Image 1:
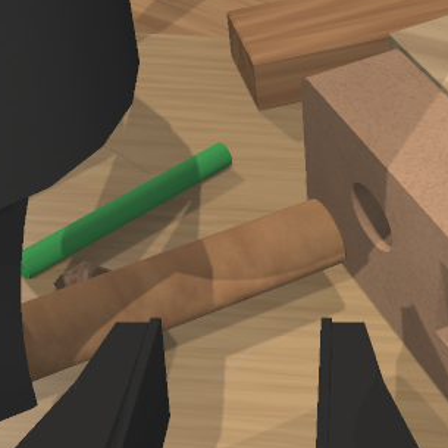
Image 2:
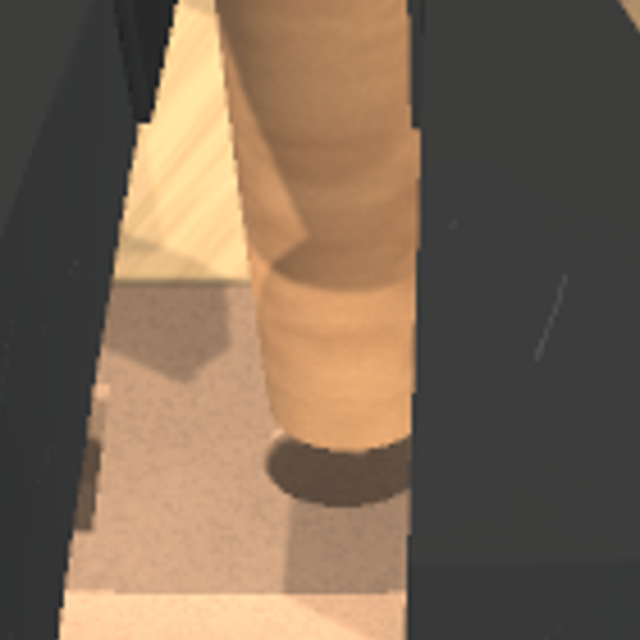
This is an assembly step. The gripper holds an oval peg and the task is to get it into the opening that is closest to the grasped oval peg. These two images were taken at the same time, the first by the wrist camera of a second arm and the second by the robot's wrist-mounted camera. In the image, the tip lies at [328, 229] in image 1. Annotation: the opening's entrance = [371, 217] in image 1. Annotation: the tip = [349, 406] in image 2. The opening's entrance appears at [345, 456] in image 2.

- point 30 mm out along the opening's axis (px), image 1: [238, 266]
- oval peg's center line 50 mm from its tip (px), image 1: [95, 316]
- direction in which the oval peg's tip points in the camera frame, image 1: [0.88, -0.35, 0.32]
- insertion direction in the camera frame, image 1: [0.88, -0.35, 0.32]
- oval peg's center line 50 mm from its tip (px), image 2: [320, 50]
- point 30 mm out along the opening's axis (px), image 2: [329, 282]
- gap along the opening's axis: 9.4 mm
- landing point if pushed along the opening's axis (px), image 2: [353, 455]
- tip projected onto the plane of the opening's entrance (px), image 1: [369, 214]
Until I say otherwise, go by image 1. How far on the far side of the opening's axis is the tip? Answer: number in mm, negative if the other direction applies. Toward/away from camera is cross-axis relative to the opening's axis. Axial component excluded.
0.6
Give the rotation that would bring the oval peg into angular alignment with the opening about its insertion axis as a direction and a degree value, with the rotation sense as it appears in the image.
anticlockwise 3 deg
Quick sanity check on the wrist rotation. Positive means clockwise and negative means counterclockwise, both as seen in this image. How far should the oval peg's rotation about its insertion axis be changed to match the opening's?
-3°
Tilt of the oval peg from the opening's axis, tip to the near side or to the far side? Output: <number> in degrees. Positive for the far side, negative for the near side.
0
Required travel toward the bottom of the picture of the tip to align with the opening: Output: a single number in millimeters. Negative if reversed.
0.6
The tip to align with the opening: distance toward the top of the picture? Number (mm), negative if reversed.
-0.6
